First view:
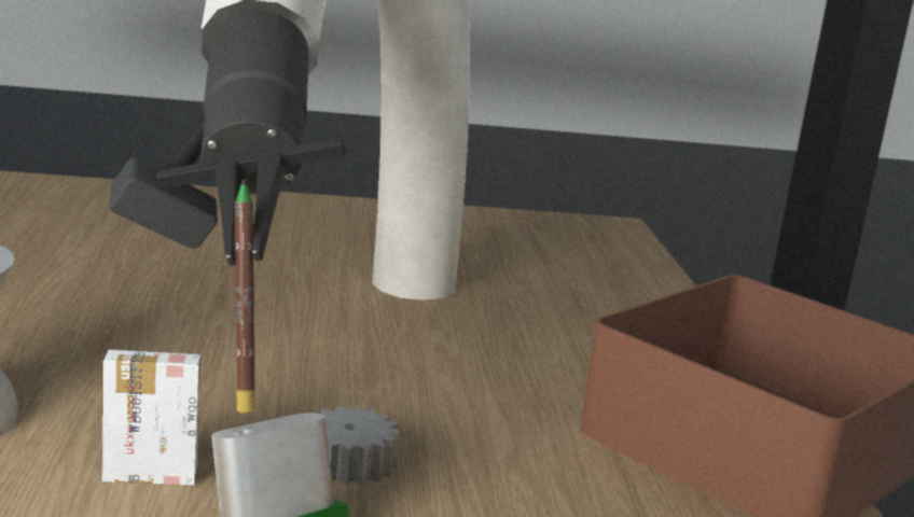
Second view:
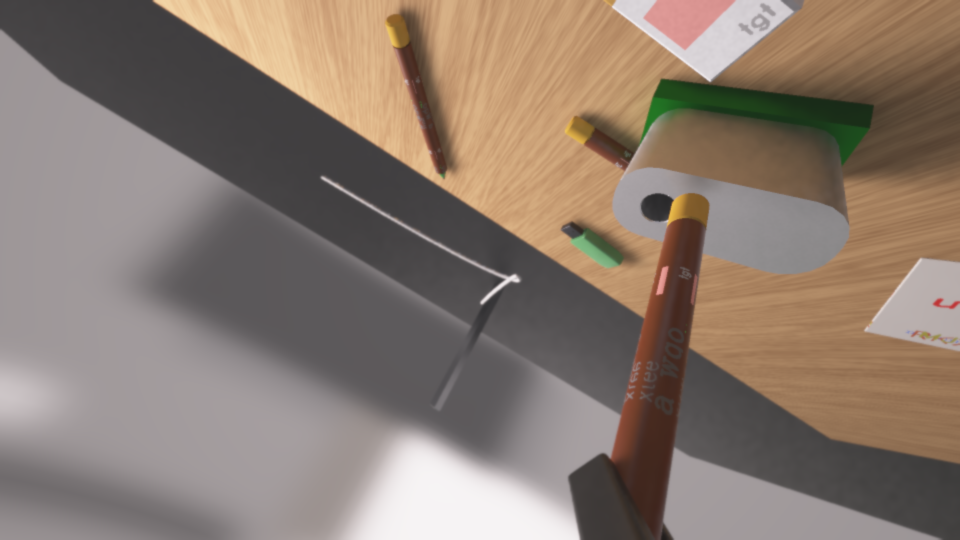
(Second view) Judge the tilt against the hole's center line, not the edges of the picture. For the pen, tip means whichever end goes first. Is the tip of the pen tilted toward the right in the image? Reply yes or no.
no

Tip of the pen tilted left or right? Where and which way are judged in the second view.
Left

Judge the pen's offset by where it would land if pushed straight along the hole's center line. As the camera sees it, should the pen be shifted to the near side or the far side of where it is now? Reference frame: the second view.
the far side

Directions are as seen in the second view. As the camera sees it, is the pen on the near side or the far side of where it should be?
the near side

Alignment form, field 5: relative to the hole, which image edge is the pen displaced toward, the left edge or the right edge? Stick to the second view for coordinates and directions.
Right edge

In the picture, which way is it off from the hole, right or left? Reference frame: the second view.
right

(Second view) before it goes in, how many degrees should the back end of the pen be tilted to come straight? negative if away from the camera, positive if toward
+4°

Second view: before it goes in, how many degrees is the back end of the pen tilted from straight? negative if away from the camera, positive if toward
-4°

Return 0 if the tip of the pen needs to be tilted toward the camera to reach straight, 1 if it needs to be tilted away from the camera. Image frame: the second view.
1
